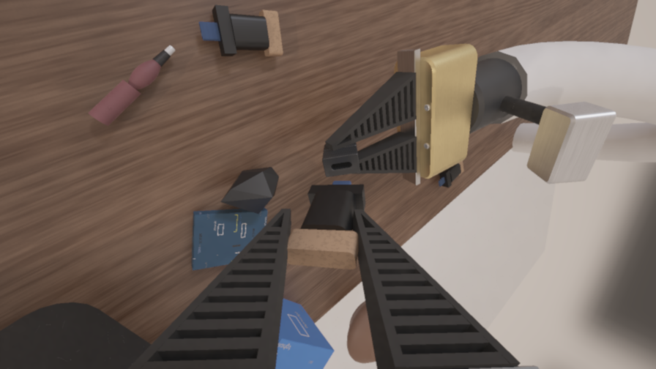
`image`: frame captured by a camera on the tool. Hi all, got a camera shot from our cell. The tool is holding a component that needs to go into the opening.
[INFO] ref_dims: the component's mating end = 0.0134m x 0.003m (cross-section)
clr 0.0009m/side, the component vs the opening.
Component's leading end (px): [342, 182]
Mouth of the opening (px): [341, 166]
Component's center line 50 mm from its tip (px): [326, 233]
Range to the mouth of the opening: 18.2 cm
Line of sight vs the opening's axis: 28.3°
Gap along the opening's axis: 12.2 mm
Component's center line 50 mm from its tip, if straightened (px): [342, 232]
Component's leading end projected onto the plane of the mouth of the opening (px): [342, 173]

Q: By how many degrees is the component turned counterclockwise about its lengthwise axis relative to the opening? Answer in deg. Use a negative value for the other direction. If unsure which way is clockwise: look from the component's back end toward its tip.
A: -2.2

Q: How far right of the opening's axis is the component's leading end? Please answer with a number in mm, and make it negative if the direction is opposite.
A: 0.5

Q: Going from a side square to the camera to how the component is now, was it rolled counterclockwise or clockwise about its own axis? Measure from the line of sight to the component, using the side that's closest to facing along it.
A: Counterclockwise

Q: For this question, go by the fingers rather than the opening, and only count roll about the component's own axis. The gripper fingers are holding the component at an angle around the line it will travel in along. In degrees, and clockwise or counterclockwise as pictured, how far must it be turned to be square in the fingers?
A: 12.5 degrees, clockwise

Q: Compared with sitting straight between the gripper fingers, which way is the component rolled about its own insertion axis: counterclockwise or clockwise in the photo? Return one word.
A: counterclockwise

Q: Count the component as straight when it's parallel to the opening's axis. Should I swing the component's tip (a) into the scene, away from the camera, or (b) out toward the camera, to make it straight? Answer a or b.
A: a

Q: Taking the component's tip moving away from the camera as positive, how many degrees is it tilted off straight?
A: -1.8°

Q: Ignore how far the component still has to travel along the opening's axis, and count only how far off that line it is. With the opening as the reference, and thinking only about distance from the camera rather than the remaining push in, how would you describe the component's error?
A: Further from the camera than the target

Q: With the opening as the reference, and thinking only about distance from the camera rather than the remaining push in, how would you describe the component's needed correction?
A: Closer to the camera
